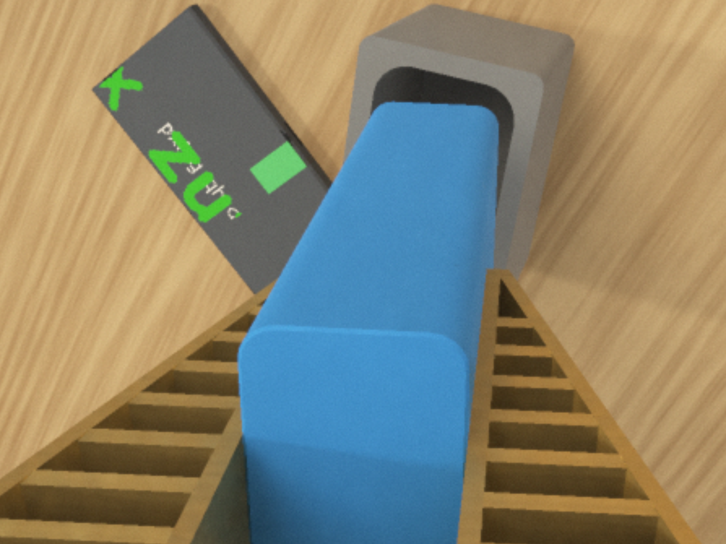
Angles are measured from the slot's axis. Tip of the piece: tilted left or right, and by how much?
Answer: Left by 9°

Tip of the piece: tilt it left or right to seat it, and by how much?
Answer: Right by 9°

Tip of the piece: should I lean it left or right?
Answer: Right.

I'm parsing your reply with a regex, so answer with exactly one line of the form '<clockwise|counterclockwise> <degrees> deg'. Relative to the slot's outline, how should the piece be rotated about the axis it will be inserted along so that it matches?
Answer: clockwise 9 deg

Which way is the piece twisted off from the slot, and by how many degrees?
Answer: Counterclockwise, 9°

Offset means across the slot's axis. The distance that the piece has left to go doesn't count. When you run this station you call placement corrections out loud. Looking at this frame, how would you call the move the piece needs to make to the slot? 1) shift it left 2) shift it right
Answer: 1

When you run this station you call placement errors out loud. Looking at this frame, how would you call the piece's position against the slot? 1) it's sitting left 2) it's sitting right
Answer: 2

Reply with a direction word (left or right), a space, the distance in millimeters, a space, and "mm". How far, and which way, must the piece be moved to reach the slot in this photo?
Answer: left 5 mm

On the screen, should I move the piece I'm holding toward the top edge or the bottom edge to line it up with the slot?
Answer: bottom
